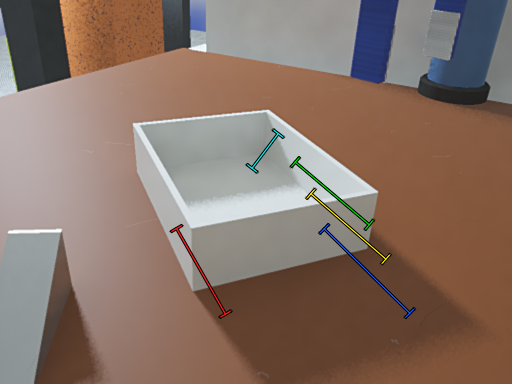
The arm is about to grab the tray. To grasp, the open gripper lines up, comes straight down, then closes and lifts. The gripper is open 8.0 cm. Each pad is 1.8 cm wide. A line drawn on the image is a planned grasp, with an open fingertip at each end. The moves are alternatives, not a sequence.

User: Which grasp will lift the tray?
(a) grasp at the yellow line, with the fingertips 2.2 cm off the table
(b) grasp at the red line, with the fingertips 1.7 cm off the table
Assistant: (a)
